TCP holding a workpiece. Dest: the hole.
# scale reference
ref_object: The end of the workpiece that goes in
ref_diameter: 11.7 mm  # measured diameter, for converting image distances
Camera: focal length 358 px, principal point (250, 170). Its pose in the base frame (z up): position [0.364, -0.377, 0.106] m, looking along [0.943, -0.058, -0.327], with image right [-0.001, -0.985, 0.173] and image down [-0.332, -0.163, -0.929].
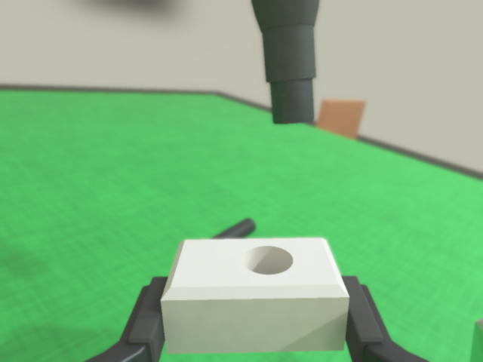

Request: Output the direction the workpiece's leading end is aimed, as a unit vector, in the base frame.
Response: [-0.13, -0.26, -0.96]
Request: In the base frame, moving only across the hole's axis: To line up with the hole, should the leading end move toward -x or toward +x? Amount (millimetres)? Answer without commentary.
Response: -x, 25.9 mm
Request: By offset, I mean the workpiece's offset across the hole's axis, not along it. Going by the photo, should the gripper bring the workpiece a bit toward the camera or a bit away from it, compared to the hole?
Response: A bit toward the camera, 26.5 mm.
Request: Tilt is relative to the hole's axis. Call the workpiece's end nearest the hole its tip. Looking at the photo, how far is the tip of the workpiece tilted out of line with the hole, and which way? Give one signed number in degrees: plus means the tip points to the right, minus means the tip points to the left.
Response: 5°
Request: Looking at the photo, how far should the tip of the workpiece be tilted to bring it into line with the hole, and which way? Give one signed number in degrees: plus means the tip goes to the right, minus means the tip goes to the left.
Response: -5°
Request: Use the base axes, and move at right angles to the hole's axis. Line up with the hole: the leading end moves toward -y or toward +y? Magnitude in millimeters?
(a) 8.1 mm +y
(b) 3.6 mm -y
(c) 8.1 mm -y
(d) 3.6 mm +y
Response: a
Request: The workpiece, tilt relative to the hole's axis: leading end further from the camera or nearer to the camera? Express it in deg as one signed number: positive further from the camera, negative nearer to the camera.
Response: -7
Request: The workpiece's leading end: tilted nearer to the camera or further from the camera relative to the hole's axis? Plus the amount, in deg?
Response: nearer, 7°
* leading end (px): (293, 122)
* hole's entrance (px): (267, 259)
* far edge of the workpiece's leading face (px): (293, 120)
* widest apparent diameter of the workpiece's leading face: 40 px
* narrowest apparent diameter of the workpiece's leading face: 3 px
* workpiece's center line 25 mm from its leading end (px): (287, 26)
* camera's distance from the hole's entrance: 8.6 cm
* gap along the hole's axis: 27.1 mm
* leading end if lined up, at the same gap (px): (268, 147)
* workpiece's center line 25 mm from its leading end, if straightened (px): (296, 24)
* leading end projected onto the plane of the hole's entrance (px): (290, 210)
